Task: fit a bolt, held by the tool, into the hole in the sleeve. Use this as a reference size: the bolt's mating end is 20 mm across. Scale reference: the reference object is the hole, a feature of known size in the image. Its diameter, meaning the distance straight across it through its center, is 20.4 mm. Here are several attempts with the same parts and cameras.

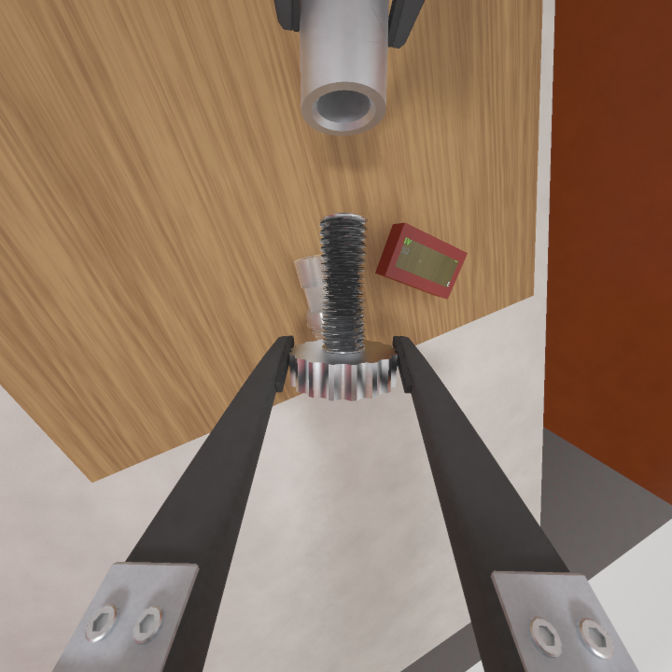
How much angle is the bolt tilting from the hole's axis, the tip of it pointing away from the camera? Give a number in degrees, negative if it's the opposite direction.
0
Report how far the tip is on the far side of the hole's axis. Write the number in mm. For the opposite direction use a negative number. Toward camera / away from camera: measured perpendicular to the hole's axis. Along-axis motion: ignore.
0
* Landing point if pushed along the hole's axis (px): (343, 113)
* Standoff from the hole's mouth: 38 mm

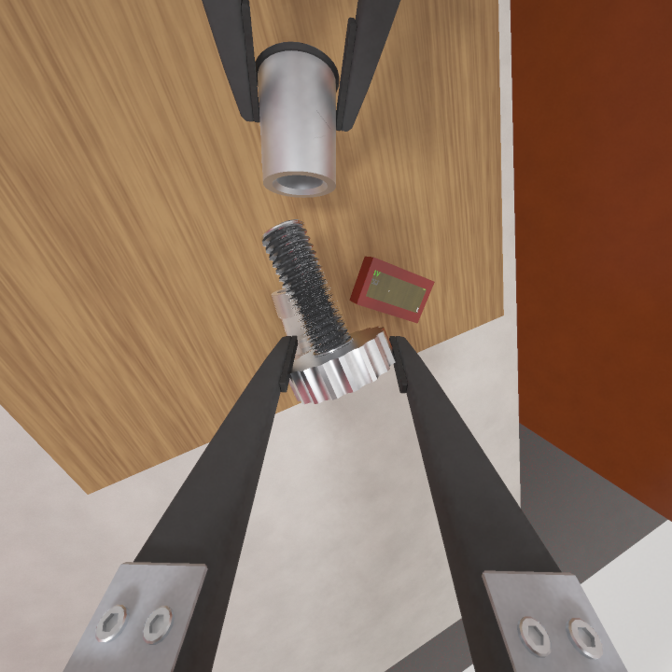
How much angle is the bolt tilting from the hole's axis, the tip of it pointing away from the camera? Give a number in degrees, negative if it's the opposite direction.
7
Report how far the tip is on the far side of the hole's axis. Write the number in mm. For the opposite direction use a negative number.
-9
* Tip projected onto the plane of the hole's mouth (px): (279, 176)
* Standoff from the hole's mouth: 21 mm

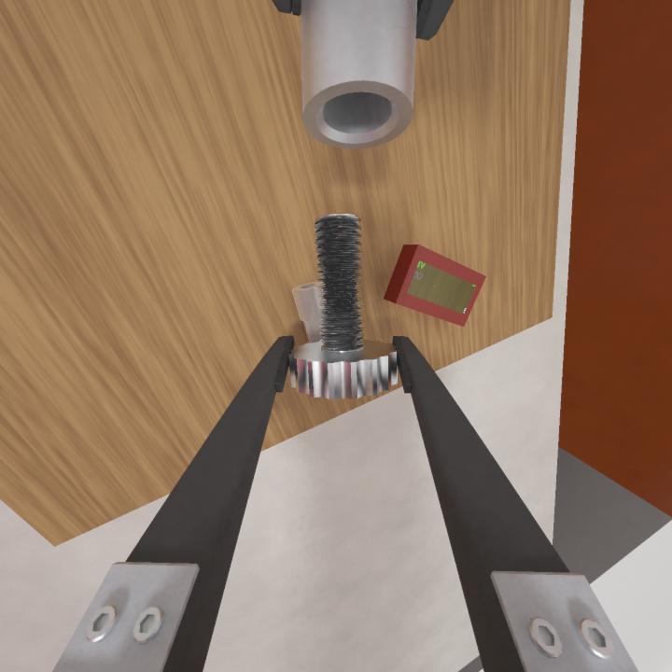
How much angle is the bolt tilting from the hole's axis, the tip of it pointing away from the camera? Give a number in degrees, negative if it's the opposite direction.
1
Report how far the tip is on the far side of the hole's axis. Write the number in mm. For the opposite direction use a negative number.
28
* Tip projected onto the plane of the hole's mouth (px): (337, 164)
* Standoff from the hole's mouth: 20 mm

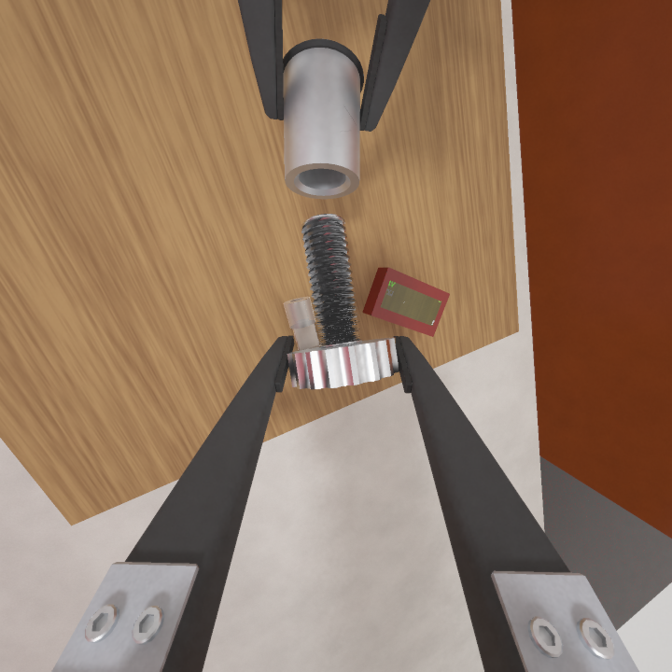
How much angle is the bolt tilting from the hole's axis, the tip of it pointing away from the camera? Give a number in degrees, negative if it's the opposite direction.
6
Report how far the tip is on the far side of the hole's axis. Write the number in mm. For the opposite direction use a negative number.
2
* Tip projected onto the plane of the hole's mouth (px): (322, 185)
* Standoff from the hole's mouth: 16 mm

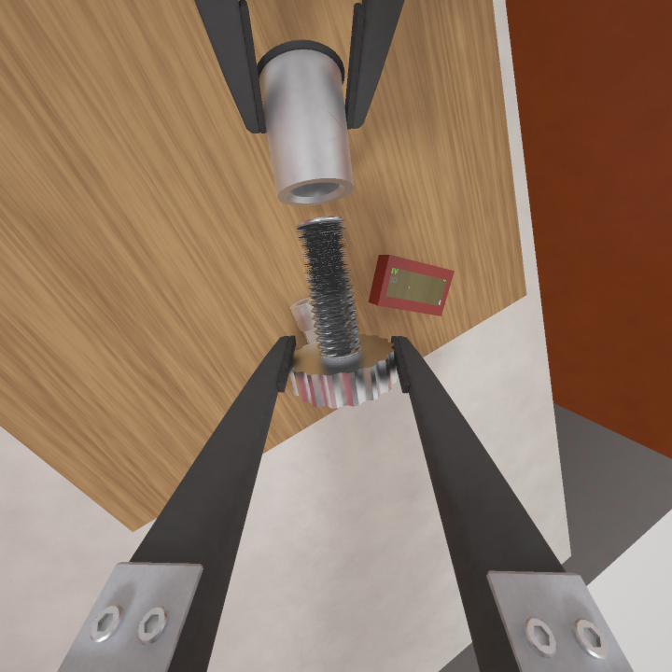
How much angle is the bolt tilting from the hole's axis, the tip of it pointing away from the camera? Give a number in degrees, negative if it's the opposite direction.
-6
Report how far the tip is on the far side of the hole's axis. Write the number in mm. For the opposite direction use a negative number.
-10
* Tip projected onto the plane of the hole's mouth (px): (314, 184)
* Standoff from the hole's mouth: 13 mm

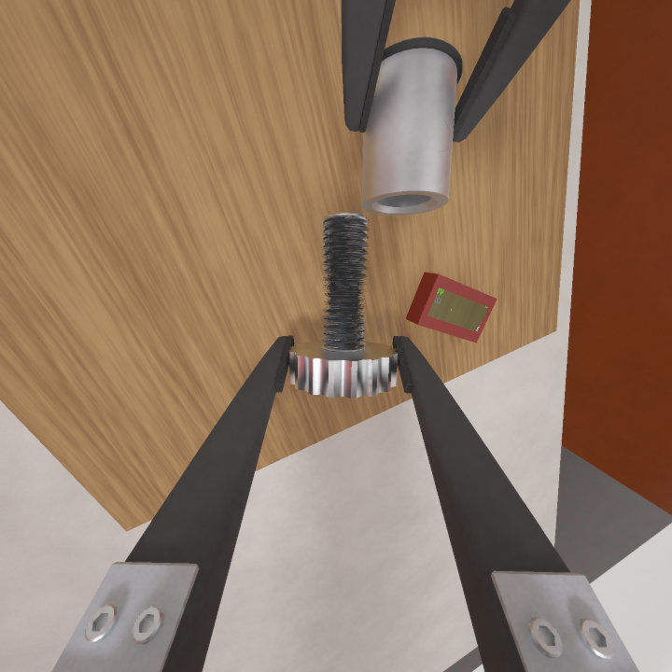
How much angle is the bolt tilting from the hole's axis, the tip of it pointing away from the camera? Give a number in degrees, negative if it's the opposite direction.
3
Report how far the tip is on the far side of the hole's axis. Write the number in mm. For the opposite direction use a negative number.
5
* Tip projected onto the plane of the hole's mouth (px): (345, 210)
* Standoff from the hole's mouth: 3 mm

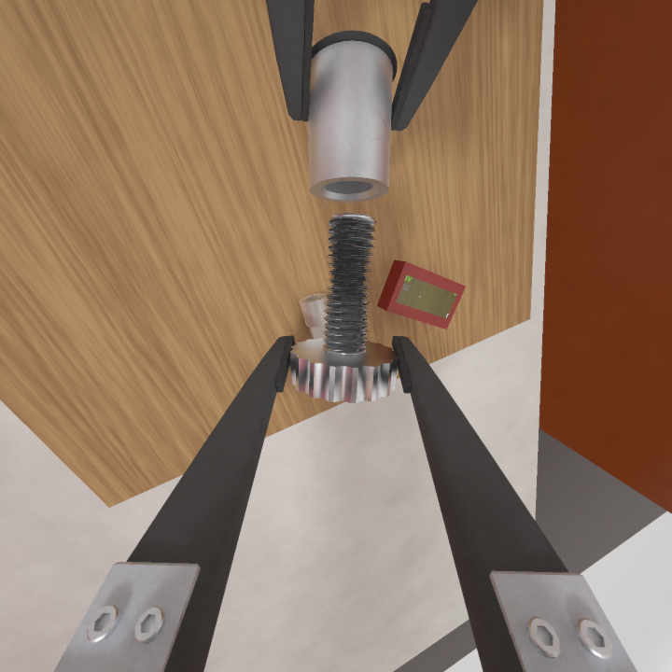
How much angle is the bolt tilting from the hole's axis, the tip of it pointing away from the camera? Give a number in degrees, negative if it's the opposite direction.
0
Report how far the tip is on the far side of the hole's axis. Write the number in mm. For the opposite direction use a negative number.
-4
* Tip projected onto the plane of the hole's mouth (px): (352, 188)
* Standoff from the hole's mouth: 11 mm

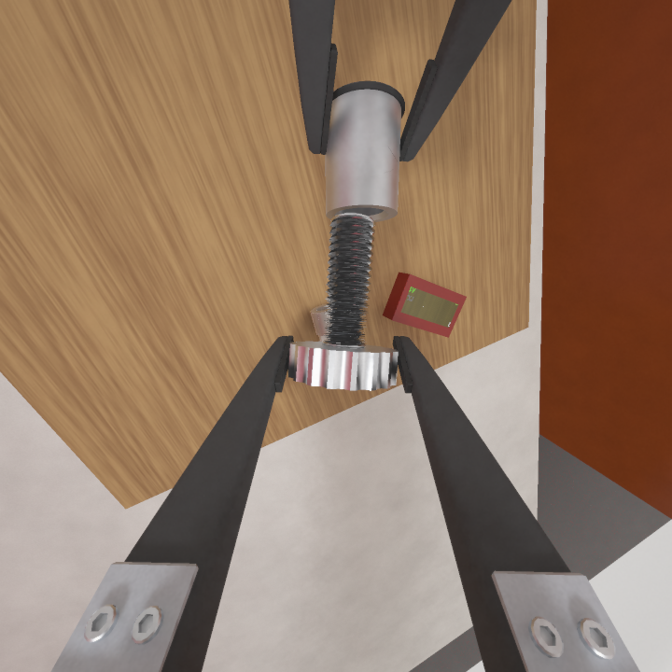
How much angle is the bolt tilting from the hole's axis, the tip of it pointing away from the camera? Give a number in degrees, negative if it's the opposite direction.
9
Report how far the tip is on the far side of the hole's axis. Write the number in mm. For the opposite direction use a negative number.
-5
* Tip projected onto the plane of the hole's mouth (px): (353, 212)
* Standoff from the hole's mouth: 4 mm
